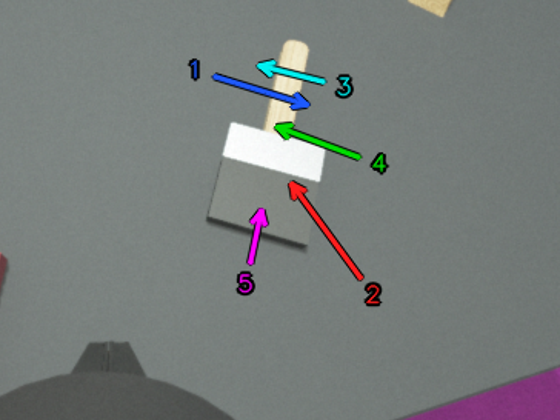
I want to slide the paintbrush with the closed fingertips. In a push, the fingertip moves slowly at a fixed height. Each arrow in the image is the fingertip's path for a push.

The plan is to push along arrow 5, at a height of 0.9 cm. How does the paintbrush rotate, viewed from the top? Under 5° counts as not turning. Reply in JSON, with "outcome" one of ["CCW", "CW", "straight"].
{"outcome": "straight"}
